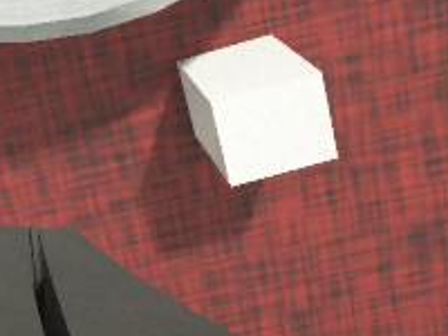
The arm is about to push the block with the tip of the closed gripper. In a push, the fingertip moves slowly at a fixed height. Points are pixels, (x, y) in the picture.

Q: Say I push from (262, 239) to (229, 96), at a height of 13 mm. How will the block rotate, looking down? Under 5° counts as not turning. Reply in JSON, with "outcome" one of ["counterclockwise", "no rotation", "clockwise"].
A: {"outcome": "clockwise"}

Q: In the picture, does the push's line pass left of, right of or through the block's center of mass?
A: Left of it

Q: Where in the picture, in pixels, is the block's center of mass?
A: (252, 106)

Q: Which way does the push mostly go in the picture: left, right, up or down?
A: up
